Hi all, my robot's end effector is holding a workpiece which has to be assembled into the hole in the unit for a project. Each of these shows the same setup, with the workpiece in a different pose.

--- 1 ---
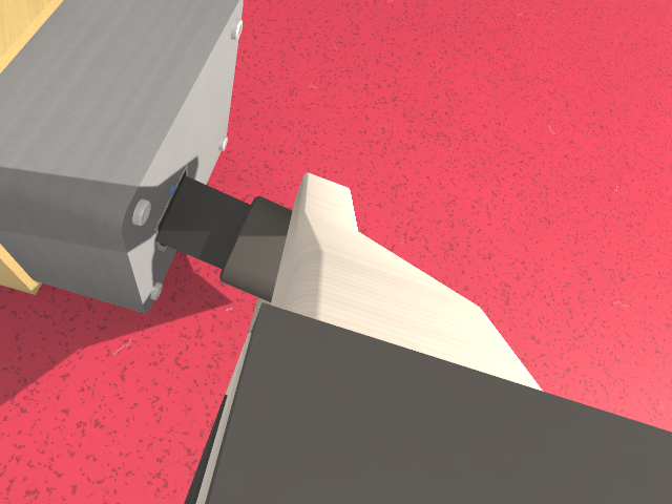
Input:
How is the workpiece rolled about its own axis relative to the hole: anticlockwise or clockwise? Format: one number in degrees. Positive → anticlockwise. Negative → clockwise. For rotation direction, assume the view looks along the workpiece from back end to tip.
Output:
27
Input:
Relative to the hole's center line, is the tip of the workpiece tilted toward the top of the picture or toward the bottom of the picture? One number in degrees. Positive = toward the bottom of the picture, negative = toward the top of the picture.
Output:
-5
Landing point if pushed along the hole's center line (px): (172, 208)
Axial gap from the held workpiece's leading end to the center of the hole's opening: 1 mm

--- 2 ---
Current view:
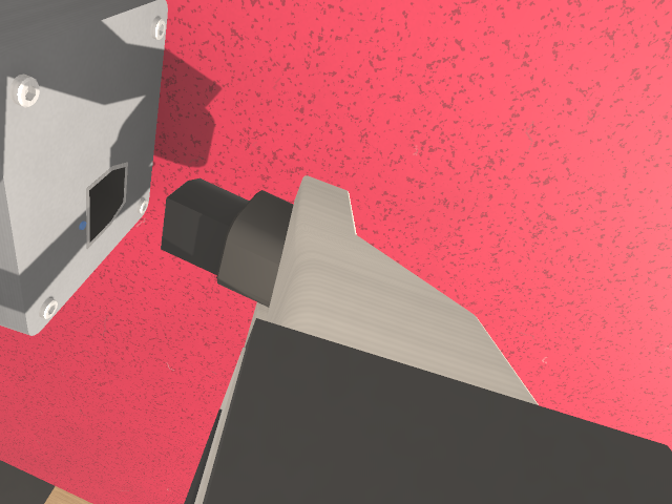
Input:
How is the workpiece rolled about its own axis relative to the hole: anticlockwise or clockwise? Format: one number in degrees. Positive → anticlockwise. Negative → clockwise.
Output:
-1
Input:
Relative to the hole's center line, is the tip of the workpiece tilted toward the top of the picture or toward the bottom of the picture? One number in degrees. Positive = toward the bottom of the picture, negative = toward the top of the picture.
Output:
-4
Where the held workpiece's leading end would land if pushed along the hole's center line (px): (108, 181)
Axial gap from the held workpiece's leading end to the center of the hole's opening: 17 mm
